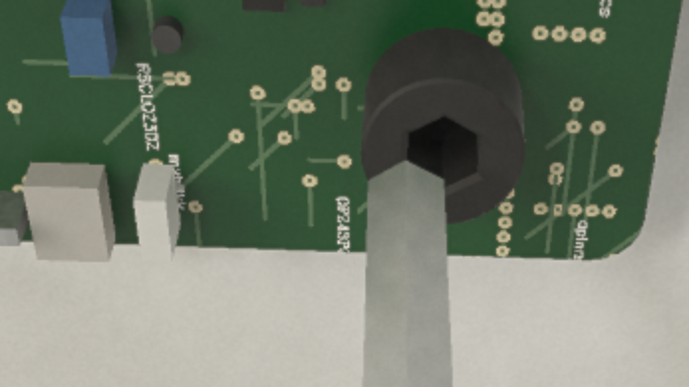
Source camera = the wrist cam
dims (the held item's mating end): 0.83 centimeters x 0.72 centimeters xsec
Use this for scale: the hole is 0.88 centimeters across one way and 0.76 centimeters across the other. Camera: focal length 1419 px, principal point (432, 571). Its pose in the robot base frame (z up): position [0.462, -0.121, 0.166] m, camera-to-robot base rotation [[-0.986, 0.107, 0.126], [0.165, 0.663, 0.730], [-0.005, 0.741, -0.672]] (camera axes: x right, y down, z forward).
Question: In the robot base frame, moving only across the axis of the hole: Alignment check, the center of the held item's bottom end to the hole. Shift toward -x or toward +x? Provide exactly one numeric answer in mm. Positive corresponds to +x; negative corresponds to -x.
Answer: -3

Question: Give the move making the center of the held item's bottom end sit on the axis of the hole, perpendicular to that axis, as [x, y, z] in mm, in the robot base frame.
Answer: [-2.7, 5.3, 0.0]

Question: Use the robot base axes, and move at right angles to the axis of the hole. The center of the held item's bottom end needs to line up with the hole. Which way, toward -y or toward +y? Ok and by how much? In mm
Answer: 5 mm +y

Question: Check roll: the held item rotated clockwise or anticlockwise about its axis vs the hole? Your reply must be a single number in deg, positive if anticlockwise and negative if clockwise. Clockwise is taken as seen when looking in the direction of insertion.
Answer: 2

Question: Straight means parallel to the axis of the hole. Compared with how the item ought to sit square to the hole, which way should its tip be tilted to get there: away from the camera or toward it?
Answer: Toward it

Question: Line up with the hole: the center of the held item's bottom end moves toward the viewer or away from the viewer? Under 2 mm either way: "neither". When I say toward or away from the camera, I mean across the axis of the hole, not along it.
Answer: Away

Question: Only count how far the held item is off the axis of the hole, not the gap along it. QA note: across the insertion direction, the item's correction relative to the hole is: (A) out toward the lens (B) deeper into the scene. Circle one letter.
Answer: B

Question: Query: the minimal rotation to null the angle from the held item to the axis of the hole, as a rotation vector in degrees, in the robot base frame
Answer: [-2, 2, 0]

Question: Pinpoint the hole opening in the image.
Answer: (443, 156)

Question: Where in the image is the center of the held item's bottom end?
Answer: (406, 196)

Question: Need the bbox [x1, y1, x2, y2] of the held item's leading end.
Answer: [373, 165, 438, 227]

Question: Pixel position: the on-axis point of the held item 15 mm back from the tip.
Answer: (407, 285)

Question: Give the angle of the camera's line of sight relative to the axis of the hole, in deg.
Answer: 31

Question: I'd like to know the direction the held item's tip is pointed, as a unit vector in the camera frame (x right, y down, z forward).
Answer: [-0.02, -0.71, 0.70]

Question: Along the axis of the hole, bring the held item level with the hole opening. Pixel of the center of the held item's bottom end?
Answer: (408, 115)

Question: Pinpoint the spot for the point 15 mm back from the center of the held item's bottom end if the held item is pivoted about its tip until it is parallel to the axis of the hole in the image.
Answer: (403, 290)

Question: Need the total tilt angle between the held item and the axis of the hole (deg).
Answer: 3
